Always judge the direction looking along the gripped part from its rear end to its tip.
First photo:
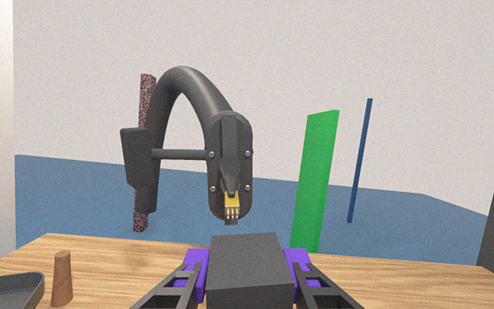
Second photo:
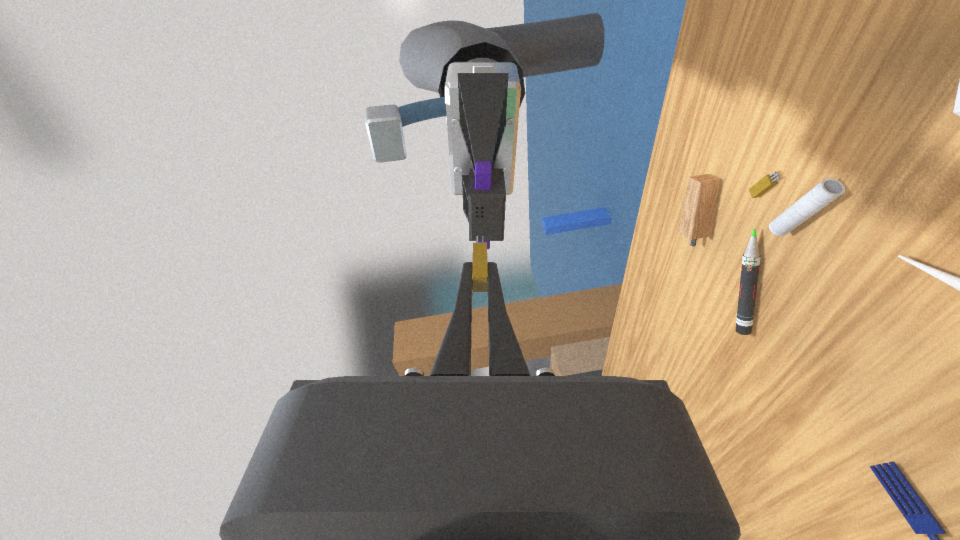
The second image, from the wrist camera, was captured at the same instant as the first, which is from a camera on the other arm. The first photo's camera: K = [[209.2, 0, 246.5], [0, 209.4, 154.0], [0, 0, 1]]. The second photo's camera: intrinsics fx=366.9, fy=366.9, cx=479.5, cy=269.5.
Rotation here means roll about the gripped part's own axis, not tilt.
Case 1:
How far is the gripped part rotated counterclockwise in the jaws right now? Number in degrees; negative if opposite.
0.0
